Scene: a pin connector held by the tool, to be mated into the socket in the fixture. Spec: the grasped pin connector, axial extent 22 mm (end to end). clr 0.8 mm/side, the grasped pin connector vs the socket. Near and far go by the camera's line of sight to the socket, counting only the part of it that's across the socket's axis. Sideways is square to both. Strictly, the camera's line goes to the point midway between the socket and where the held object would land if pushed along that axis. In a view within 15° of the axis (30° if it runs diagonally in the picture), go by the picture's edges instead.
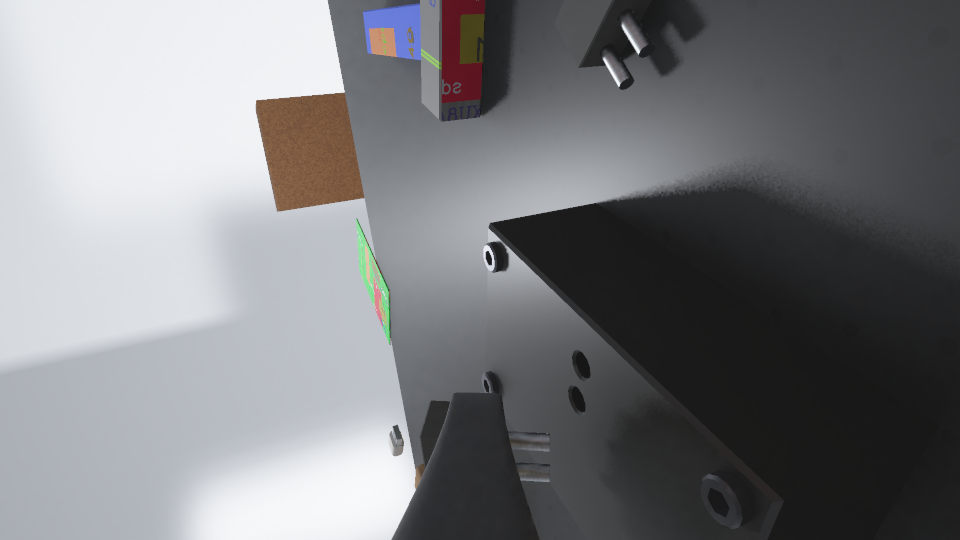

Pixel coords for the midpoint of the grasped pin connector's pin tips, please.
(549, 458)

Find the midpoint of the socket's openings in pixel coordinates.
(578, 383)

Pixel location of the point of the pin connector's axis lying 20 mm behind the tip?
(442, 451)

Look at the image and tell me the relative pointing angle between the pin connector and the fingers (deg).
96°

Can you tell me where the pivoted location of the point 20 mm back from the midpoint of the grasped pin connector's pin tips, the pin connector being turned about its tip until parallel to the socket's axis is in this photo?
(447, 495)

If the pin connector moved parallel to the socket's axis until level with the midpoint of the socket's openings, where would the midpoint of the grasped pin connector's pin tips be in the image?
(579, 447)

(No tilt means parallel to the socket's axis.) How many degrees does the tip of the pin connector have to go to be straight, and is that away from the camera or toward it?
25°, away from the camera

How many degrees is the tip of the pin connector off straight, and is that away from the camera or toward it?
25°, toward the camera

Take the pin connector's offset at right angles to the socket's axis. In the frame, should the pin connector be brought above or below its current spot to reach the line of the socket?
Above

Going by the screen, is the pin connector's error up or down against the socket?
The error is down on the screen.

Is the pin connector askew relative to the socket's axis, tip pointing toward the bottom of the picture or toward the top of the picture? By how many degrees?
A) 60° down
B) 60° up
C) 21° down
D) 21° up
C

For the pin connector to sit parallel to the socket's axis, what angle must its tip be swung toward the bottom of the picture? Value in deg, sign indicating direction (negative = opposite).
-21

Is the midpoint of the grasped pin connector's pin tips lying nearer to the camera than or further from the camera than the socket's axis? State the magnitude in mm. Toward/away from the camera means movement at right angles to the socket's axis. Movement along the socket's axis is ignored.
further, 9 mm

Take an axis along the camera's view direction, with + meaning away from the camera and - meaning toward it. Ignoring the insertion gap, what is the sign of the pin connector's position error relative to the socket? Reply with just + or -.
+
